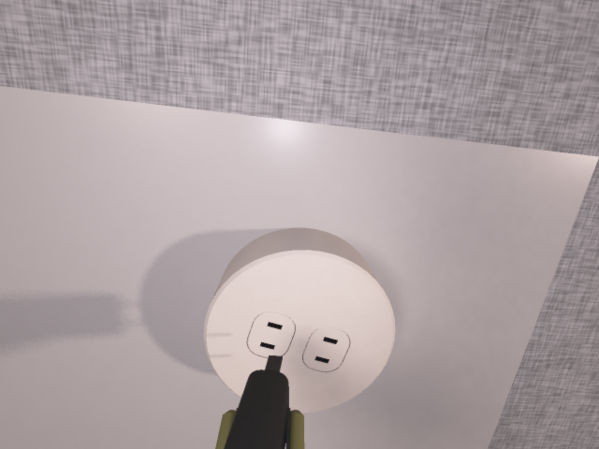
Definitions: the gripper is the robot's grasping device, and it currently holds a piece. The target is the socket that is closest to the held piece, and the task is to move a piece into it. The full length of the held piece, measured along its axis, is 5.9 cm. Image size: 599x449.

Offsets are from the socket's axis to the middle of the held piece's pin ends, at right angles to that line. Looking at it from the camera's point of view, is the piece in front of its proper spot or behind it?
behind

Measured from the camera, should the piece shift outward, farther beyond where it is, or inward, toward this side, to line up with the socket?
Inward

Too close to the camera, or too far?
Too far.

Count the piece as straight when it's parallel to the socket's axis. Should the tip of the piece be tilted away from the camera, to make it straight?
No

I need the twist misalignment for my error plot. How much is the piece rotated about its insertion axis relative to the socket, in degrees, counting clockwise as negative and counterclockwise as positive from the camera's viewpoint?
19°

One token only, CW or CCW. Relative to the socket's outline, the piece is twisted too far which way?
CCW

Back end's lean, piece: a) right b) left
b

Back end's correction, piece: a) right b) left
a

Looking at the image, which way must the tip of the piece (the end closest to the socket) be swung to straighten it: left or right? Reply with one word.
left

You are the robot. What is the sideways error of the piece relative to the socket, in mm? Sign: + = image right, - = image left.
+3.4 mm
